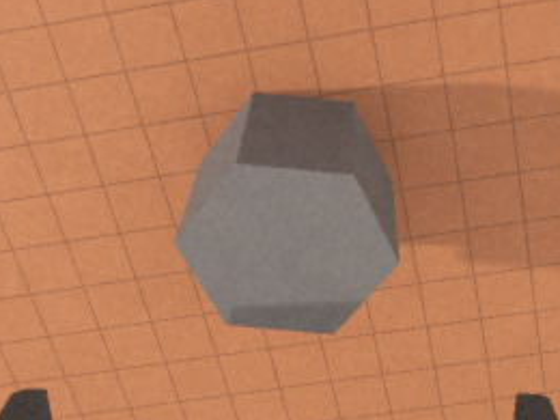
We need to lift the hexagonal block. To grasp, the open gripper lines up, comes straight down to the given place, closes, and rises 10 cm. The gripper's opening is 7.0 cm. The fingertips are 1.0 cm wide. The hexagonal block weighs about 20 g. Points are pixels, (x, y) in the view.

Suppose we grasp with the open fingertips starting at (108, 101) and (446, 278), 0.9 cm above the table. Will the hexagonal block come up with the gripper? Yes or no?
Yes
